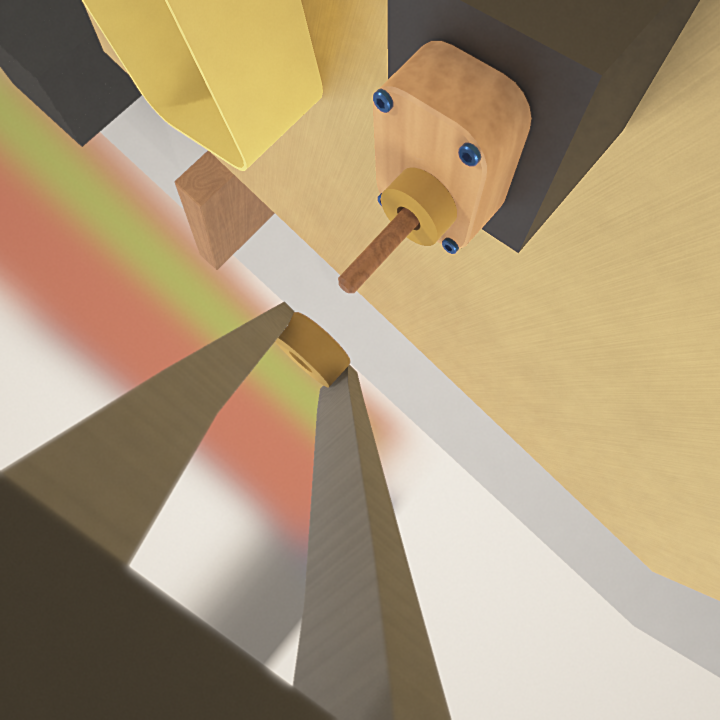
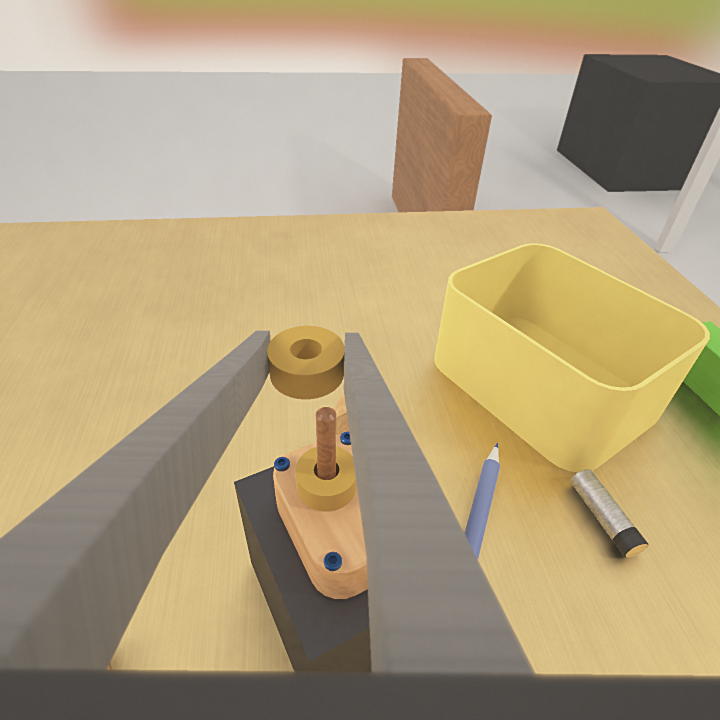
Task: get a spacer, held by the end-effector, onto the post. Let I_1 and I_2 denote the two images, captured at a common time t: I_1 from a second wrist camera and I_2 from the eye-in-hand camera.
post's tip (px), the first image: x=343, y=288
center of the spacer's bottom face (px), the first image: x=322, y=337
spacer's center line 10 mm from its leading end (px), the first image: x=300, y=361
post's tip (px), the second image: x=325, y=411
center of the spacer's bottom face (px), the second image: x=307, y=373
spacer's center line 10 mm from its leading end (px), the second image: x=306, y=349
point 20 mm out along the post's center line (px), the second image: x=325, y=366
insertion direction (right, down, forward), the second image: [-0.03, 0.75, 0.66]
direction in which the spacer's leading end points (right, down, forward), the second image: [-0.03, 0.75, 0.66]
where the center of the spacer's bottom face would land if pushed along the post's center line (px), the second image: x=308, y=407
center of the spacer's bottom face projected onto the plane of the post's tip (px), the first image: x=355, y=302

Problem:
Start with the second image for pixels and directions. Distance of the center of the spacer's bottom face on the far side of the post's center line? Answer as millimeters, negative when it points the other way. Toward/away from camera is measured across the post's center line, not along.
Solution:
2.1

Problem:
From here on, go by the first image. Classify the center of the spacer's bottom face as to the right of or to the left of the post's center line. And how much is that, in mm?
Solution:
right, 5.5 mm

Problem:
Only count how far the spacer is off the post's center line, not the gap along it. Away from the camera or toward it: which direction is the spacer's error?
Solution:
Away from the camera.
